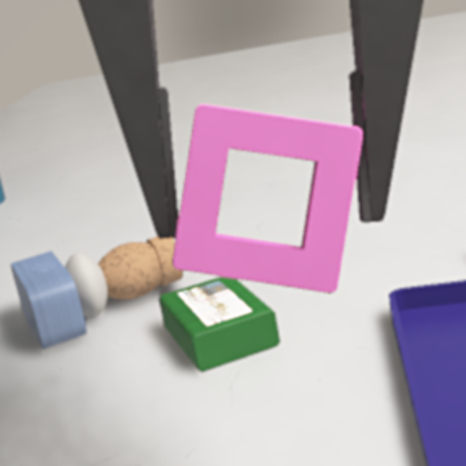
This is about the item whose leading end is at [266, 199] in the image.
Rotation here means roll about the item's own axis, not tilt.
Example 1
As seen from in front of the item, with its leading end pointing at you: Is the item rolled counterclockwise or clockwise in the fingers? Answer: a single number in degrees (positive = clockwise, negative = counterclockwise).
13

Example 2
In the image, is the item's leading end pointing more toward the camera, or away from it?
Toward
